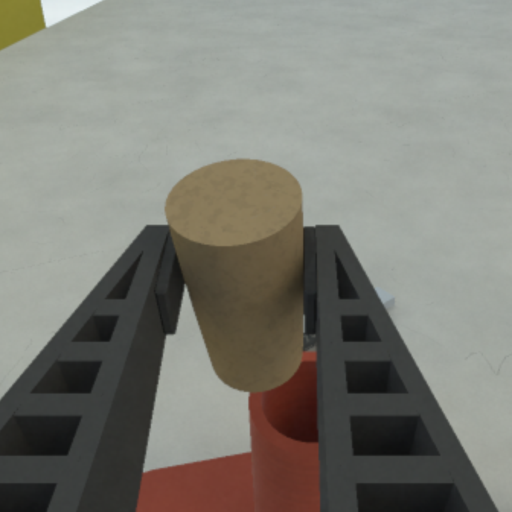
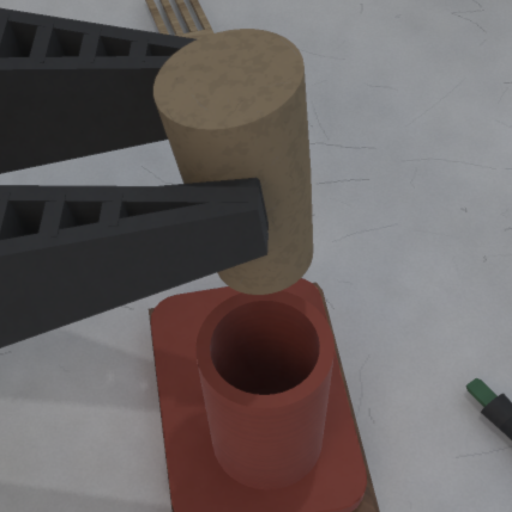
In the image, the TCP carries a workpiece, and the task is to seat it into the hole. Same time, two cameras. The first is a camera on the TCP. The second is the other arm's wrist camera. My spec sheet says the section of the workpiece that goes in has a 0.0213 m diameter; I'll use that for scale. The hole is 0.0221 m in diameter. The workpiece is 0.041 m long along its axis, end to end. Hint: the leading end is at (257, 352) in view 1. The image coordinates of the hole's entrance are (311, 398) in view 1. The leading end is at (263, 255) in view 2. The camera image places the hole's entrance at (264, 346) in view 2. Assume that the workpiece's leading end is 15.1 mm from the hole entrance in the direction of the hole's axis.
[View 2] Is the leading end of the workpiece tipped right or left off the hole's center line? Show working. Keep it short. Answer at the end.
Leading end at (263, 255)
30 mm back along its center line: (239, 134)
If it were straight, that would be at (260, 141)
The difference has a component of 21.4 px left
At about 6.32 px/mm, that's 21.4 / 6.32 = 3.4 mm
Its tail end leans asin(3.4 / 30) = 7° that way, so its leading end points right
So: right
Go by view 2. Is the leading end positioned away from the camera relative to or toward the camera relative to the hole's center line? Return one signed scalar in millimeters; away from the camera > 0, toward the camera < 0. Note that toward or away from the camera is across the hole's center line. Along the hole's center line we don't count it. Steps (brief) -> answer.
View 2: leading end at (263, 255), hole at (264, 346)
View 1: leading end at (257, 352), hole at (311, 398)
Let g be the gap along the axis, d the offset away from view 2's camera, and s the offset to the right in view 2
s ≈ 0.3 mm
In view 2 it looks 17.5 mm out along the axis: 0.5 g + 0.87 d = 17.5
In view 1 it looks 8.8 mm out along the axis: 0.63 g - 0.08 d + 0.77 s = 8.8
Solving: g = 15.1 mm, d = 11.5 mm
So: 11.5
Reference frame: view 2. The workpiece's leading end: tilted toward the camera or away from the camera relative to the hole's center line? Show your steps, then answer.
If it were straight, the workpiece would be seen about 37° from end-on
It's seen about 41° from end-on
Its tail end leans 41 - 37 = 4° away from the camera, so its leading end points toward the camera
So: toward
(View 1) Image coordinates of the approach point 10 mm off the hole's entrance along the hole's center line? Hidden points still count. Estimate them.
(312, 367)
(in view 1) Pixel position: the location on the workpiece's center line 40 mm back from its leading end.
(234, 204)
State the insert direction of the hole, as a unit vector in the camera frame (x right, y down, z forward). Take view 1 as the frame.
[0.00, 0.85, 0.53]
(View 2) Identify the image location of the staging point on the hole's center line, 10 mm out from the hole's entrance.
(263, 320)
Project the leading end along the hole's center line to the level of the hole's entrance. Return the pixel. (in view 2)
(264, 298)
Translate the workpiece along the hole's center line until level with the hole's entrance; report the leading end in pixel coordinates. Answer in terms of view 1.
(259, 400)
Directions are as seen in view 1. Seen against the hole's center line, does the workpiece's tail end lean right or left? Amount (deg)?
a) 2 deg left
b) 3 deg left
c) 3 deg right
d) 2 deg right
b
